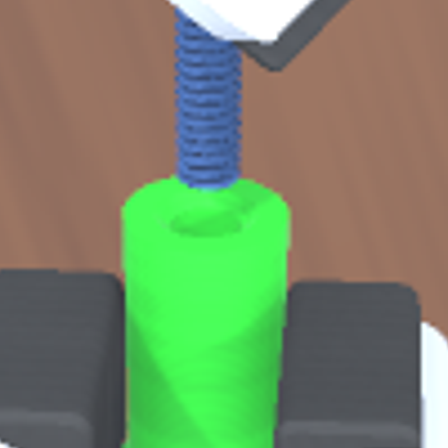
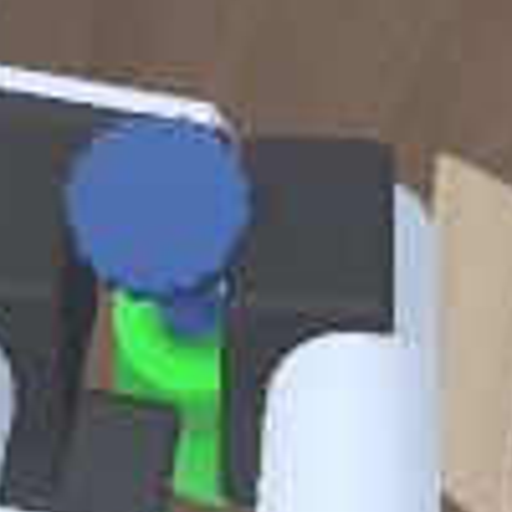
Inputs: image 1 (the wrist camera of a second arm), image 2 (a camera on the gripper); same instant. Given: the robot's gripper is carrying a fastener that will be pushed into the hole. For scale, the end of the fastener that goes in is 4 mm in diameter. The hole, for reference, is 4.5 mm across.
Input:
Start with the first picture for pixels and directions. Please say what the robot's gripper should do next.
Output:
It's lined up and straight, so slide it straight in.
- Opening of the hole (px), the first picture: (206, 212)
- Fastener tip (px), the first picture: (208, 176)
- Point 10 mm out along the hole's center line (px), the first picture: (205, 63)
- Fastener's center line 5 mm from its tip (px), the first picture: (208, 102)
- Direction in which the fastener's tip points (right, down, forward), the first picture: [-0.06, 0.83, 0.55]
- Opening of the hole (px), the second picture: (194, 312)
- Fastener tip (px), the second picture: (192, 307)
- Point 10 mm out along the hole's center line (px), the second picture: (186, 280)
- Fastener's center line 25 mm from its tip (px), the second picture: (162, 217)
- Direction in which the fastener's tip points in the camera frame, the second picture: [-0.04, 0.22, 0.98]
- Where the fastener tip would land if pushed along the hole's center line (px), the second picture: (194, 314)
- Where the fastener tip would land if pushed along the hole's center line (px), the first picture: (208, 212)
